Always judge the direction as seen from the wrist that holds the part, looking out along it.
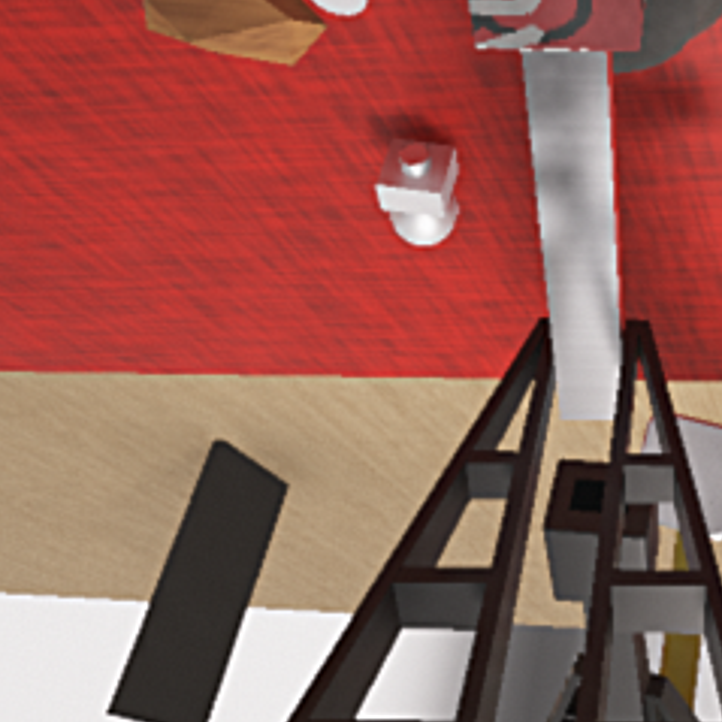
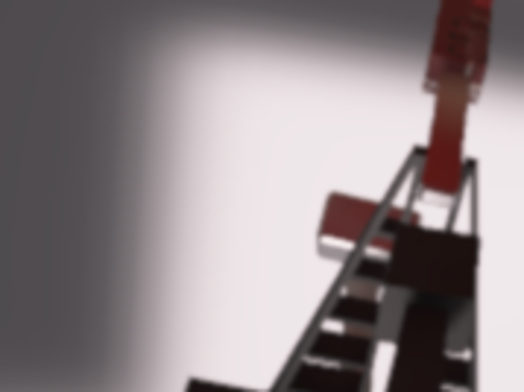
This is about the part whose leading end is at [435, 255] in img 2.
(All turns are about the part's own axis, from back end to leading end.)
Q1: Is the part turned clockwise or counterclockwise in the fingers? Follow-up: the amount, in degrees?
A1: Clockwise, 9 degrees

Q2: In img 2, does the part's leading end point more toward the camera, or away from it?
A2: Away
